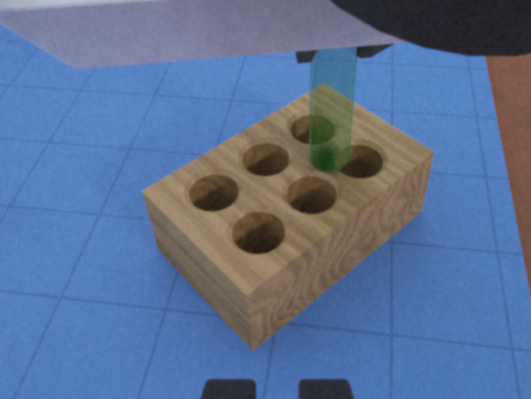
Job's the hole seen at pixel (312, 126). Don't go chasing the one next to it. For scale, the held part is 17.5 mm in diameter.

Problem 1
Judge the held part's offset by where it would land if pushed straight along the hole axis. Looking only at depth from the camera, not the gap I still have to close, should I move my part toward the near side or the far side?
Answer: Toward the far side.

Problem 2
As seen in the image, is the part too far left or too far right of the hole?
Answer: Too far right

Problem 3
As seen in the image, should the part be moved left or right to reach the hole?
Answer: Left
